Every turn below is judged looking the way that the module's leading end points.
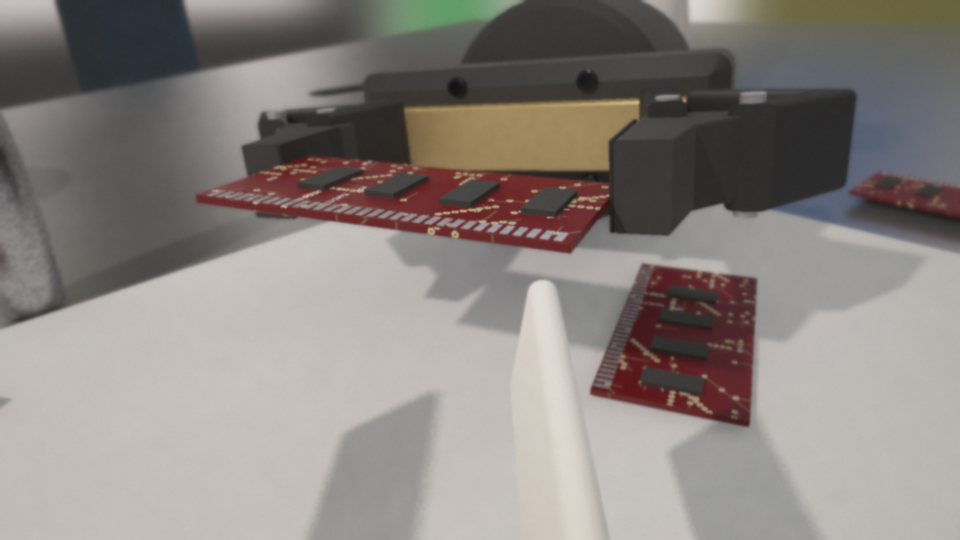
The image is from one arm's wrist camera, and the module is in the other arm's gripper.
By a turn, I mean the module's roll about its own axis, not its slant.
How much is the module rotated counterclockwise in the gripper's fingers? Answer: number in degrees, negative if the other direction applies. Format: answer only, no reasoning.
5
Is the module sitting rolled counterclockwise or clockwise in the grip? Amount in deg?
5° counterclockwise
